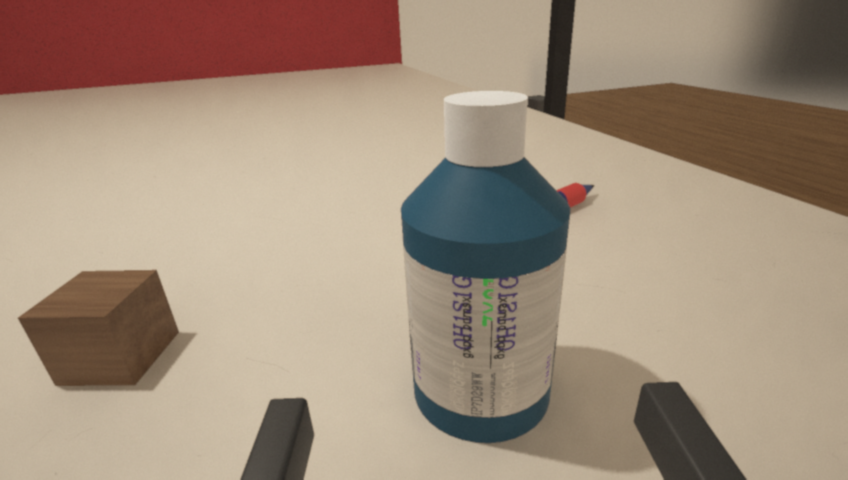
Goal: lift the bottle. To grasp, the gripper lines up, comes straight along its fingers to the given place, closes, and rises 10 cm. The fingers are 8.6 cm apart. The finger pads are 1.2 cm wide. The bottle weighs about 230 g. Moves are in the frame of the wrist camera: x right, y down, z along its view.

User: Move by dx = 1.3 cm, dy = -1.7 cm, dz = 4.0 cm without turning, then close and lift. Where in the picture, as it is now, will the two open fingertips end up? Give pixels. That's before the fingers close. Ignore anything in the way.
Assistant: (377, 323) and (621, 312)

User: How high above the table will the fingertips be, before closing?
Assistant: 6.0 cm

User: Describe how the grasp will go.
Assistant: It slips out as the fingers close.

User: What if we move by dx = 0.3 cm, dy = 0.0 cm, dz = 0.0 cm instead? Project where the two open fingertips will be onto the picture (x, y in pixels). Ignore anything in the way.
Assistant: (322, 416) and (647, 403)

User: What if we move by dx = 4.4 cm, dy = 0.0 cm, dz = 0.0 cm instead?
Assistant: (476, 416) and (802, 403)

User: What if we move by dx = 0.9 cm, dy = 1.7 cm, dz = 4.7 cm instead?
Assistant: (368, 412) and (601, 402)
